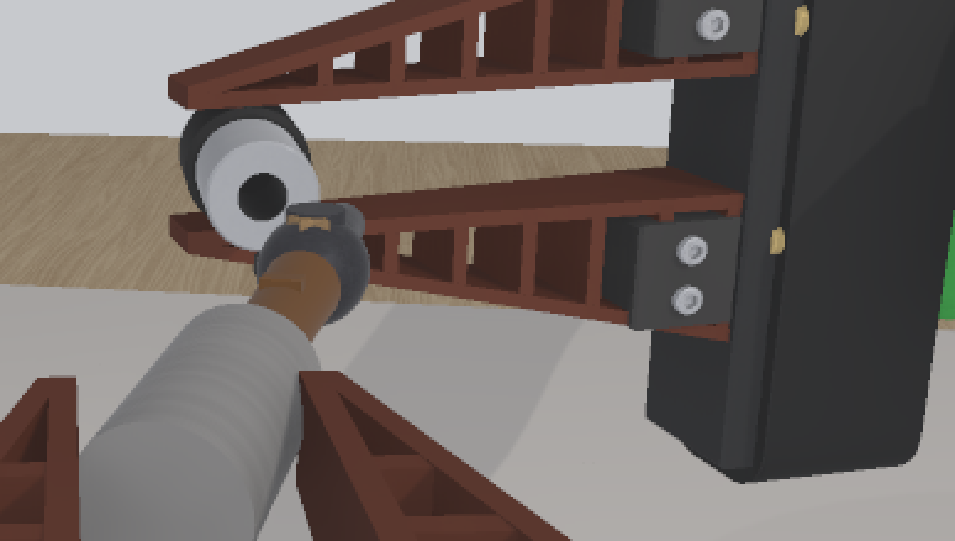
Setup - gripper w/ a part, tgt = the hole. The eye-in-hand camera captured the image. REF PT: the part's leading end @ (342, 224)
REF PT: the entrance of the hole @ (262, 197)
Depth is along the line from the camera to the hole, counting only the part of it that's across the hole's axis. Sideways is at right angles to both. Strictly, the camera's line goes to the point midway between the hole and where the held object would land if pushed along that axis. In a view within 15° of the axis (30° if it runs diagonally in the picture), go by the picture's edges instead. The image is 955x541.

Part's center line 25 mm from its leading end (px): (309, 275)
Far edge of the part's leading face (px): (352, 244)
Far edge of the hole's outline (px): (274, 216)
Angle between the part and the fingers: 18°
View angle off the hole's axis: 16°
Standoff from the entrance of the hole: 11.4 mm
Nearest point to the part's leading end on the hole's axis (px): (274, 219)
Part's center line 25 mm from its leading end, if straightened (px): (381, 283)
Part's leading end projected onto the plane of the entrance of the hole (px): (327, 202)
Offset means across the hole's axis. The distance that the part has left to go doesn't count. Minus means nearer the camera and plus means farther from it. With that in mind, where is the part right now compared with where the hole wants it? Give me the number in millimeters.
+5.1 mm
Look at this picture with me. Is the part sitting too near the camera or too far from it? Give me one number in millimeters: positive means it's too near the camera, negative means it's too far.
-5.1 mm
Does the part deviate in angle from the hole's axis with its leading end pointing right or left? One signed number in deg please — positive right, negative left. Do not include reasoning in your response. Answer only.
15
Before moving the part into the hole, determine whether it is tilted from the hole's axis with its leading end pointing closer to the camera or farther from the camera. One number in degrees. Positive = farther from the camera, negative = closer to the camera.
11
